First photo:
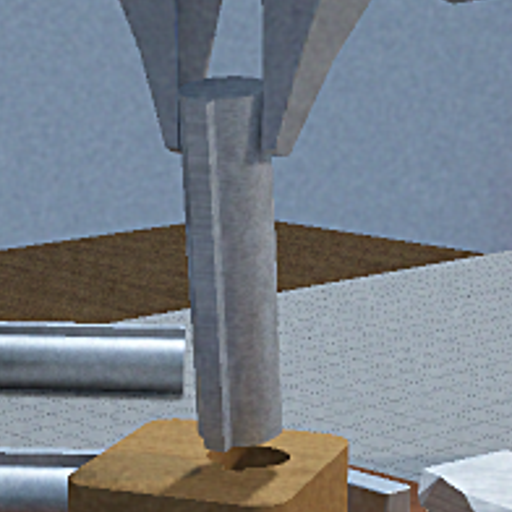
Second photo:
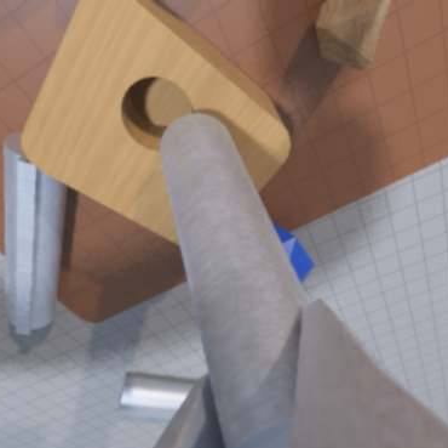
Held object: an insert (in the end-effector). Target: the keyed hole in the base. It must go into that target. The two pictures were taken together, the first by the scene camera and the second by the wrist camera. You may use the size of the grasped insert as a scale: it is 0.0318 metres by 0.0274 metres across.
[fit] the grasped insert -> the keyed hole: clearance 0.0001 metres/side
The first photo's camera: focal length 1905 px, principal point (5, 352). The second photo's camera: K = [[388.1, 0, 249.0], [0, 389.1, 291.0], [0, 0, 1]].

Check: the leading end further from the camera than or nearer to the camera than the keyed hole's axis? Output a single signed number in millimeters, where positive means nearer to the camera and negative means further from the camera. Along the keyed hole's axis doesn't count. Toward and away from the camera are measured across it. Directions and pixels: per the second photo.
-6
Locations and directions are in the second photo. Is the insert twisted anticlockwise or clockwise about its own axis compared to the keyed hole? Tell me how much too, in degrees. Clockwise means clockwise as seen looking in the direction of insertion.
clockwise, 8°
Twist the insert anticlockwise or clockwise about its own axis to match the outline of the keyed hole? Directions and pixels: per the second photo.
anticlockwise
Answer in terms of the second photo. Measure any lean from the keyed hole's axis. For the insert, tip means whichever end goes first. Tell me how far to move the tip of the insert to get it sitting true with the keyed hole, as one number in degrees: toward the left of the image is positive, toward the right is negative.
-9°
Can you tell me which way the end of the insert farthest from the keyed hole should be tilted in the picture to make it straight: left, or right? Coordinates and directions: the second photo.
Left
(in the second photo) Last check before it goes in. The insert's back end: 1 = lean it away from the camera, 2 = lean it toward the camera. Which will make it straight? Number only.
2
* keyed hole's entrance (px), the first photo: (248, 456)
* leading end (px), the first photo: (240, 428)
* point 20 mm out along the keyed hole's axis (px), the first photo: (249, 397)
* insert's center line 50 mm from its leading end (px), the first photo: (233, 283)
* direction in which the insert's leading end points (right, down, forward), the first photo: [0.09, 0.92, 0.37]
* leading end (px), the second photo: (196, 150)
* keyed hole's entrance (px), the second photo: (158, 116)
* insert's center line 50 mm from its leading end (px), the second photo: (225, 235)
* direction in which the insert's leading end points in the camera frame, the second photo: [-0.26, -0.73, 0.63]
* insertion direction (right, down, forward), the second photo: [-0.12, -0.67, 0.73]
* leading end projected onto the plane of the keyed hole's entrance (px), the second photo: (195, 136)
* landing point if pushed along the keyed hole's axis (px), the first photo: (239, 469)
